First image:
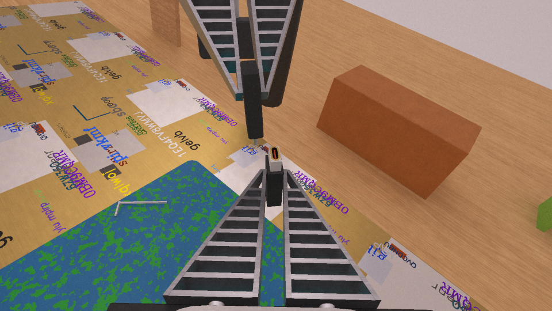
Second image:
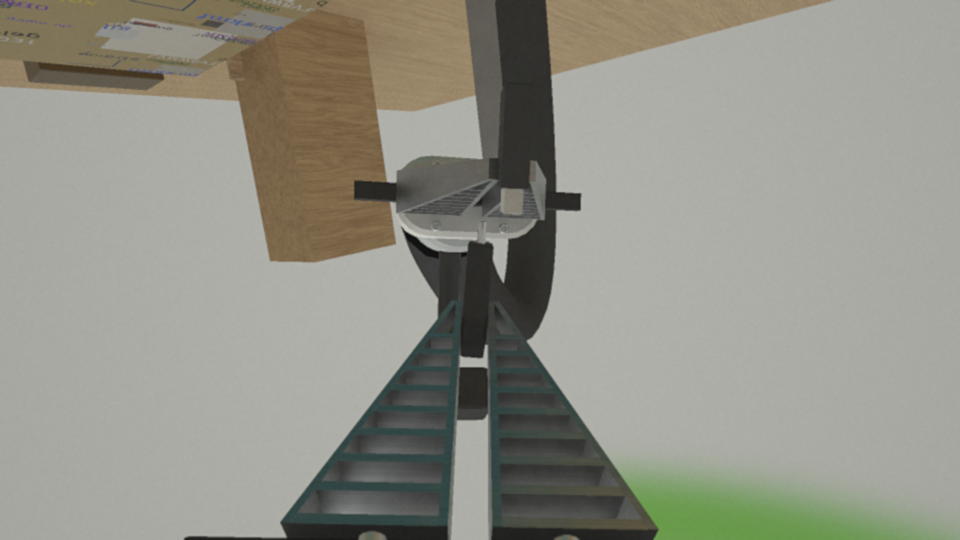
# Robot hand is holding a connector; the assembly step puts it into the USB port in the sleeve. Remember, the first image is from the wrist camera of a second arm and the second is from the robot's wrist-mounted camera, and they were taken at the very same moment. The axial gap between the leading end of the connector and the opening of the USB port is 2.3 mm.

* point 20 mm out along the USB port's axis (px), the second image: (508, 272)
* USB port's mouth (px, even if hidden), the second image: (510, 213)
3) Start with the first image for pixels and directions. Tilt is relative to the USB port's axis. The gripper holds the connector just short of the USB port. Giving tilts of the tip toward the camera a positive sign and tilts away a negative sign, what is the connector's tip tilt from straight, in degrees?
+3°
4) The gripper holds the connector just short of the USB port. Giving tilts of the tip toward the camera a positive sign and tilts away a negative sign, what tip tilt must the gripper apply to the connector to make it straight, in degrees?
-3°
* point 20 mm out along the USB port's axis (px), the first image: (276, 124)
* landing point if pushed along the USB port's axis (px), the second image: (482, 213)
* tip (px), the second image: (482, 220)
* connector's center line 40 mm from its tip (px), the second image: (472, 344)
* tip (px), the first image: (255, 140)
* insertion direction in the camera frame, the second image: [0.04, -0.98, -0.17]
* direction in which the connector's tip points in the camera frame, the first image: [0.01, 0.73, 0.68]
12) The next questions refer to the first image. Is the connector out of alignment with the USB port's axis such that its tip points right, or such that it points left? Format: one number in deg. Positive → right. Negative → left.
3
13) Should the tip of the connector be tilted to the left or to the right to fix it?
The tip should be tilted to the left.
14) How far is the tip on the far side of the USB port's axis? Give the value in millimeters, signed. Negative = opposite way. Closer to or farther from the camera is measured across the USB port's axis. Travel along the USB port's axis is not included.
7
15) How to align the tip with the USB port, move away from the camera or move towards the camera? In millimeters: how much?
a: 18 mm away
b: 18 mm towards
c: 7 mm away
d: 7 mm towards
d
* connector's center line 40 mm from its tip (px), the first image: (249, 72)
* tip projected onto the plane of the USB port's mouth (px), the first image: (255, 143)
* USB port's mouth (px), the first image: (275, 153)
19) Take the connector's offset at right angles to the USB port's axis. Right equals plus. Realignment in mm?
11 mm
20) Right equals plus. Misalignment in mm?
-11 mm
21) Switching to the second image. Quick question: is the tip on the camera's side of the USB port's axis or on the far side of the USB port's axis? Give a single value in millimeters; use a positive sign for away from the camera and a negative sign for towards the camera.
-9
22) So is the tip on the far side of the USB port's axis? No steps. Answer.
no
